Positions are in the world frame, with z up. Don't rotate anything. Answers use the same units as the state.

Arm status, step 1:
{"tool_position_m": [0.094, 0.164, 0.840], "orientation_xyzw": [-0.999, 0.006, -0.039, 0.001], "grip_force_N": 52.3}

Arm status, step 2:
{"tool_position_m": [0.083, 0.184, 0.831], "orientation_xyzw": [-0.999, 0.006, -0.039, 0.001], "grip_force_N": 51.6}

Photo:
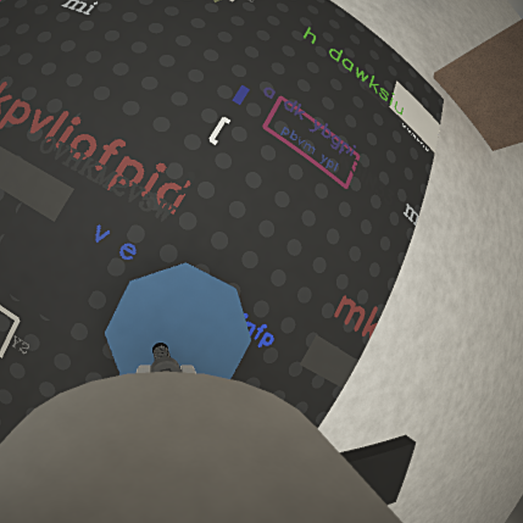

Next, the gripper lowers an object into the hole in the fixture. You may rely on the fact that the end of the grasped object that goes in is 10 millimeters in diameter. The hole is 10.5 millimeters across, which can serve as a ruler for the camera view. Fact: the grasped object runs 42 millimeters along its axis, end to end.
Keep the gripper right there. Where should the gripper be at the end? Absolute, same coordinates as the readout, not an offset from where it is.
[0.083, 0.184, 0.831]
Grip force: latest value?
51.6 N
